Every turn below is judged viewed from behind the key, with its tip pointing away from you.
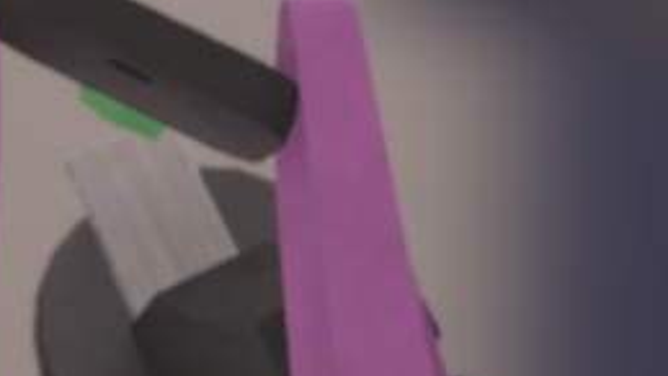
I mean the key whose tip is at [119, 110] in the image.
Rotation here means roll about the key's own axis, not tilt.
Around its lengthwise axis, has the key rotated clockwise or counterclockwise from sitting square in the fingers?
Clockwise
